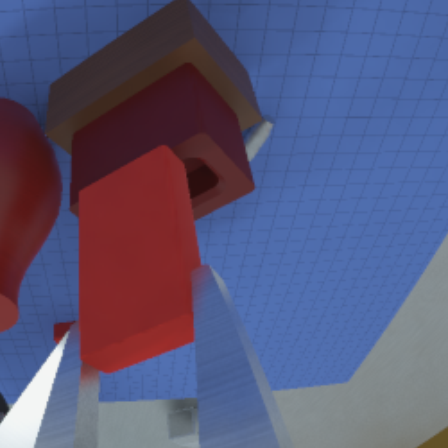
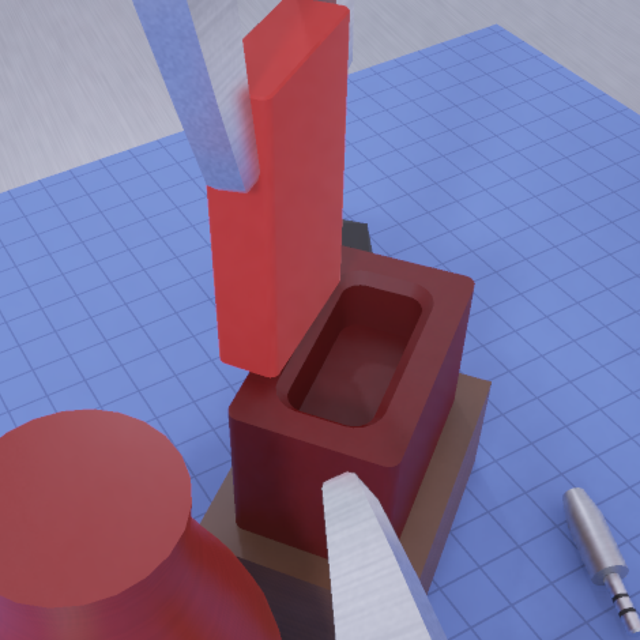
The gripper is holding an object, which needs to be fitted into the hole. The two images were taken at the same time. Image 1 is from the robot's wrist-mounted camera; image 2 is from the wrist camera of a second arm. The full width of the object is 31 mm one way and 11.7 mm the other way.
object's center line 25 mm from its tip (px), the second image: (280, 208)
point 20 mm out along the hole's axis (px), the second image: (363, 260)
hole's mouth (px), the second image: (357, 343)
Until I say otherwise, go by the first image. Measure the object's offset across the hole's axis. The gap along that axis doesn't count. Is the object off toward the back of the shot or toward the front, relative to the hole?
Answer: Toward the front
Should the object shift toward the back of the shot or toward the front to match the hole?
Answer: Toward the back
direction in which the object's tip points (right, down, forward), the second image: [0.06, 0.71, 0.70]
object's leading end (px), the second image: (282, 318)
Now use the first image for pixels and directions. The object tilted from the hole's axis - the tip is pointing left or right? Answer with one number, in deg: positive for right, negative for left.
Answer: -1
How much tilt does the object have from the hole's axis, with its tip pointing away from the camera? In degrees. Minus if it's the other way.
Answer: 2
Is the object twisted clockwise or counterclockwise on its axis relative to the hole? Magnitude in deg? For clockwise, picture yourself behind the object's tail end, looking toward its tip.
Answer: 3° clockwise
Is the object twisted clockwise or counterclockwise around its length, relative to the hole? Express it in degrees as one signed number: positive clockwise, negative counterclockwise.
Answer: 3
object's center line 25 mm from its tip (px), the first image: (136, 246)
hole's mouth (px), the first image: (162, 199)
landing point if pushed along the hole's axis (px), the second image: (282, 325)
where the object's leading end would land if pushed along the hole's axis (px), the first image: (130, 174)
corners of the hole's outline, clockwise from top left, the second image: (348, 273), (428, 293), (368, 424), (280, 397)
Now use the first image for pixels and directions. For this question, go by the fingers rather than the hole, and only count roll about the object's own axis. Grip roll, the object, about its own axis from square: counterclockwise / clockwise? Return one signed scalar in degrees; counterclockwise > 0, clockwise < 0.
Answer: 0
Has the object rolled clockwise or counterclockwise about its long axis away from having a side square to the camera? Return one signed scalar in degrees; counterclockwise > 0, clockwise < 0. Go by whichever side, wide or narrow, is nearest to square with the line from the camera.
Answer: 32
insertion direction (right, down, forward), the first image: [-0.06, -0.75, 0.66]
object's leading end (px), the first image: (130, 179)
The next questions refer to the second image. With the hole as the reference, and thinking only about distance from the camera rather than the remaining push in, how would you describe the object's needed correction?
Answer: Closer to the camera
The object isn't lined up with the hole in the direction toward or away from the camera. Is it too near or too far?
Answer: Too far
